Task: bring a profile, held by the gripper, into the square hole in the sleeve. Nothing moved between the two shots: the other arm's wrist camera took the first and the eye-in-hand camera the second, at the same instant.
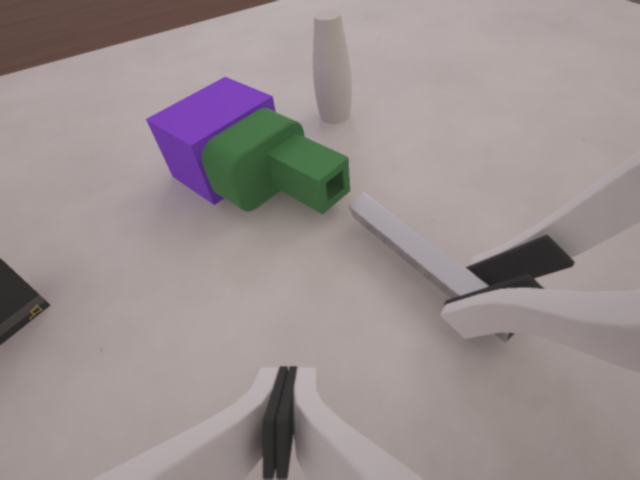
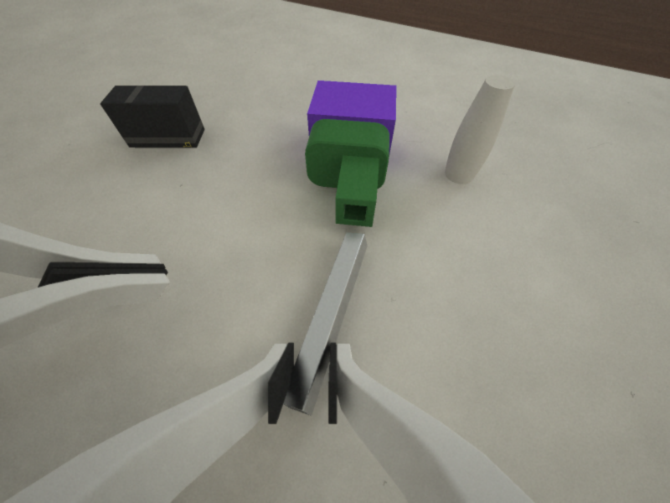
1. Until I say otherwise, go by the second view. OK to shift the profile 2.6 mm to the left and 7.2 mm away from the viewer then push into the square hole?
No. That move goes the wrong way. Tilt the profile's back end 11° to the right, pivoting on its tip. Roll it 15° clockwise, as seen from its back end. Shift the profile 2.6 mm to the left and 7.2 mm toward the viewer. Then guide it straight in.

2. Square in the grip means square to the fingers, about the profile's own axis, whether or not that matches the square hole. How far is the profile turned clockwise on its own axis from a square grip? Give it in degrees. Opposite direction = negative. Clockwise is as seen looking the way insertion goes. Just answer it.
-15
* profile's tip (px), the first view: (359, 205)
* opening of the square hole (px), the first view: (335, 186)
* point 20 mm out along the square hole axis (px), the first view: (371, 204)
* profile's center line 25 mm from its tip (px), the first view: (397, 235)
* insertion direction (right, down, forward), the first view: [-0.73, -0.45, 0.50]
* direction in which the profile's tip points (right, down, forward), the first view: [-0.59, -0.56, 0.58]
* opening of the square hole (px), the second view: (354, 213)
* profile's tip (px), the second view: (356, 239)
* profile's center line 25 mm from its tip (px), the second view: (342, 280)
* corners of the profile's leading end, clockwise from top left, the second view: (345, 232), (364, 233), (367, 246), (349, 244)
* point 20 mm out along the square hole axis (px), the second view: (351, 244)
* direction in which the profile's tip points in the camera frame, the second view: [0.31, -0.78, 0.54]
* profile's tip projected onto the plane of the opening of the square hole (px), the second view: (358, 222)
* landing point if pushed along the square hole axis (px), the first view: (340, 195)
